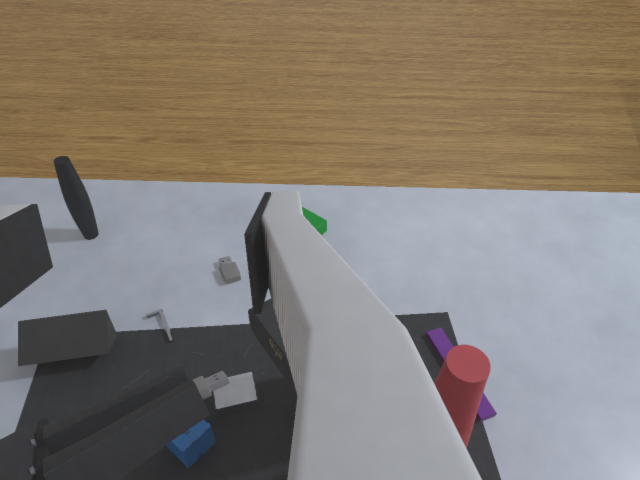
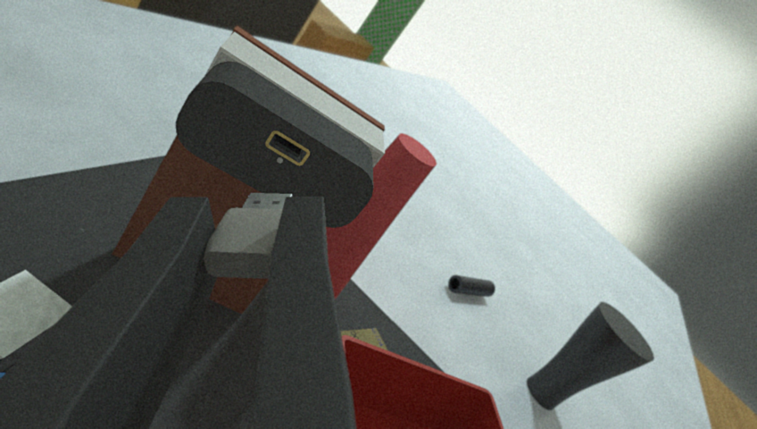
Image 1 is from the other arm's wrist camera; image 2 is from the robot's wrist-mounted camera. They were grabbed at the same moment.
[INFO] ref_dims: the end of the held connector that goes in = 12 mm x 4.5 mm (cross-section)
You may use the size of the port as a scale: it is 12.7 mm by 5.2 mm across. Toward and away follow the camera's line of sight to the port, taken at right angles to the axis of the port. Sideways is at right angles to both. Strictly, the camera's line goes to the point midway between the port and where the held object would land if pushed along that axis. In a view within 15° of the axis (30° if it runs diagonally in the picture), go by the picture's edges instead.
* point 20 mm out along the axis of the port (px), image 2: (279, 176)
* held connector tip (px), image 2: (272, 200)
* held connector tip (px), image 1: (226, 376)
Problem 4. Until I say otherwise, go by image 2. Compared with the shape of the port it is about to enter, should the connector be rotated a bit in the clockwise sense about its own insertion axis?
Yes
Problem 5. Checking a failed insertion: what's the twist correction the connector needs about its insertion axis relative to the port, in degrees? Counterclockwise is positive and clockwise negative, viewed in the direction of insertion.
-35.6°
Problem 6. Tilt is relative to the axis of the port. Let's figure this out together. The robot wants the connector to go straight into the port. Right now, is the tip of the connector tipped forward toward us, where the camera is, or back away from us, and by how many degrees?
Back away from us, 1.5 degrees.
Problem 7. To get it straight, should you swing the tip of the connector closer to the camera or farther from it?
closer
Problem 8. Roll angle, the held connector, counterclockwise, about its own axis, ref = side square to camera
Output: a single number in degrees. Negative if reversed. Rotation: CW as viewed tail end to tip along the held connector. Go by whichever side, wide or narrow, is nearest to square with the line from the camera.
28.7
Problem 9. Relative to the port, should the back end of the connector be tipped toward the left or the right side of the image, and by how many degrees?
Toward the right side, 5.1 degrees
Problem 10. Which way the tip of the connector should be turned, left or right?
It should be turned to the left.
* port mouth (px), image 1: (275, 349)
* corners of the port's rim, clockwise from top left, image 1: (270, 339), (281, 354), (281, 359), (270, 344)
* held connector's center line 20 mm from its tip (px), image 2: (253, 237)
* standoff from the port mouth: 3.44 cm
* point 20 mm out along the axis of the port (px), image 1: (247, 365)
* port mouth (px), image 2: (287, 148)
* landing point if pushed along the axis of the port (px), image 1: (275, 349)
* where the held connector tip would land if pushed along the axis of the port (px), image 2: (287, 148)
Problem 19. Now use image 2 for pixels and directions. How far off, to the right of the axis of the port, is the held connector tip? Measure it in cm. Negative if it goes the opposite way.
0.00
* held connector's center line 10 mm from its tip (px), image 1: (210, 384)
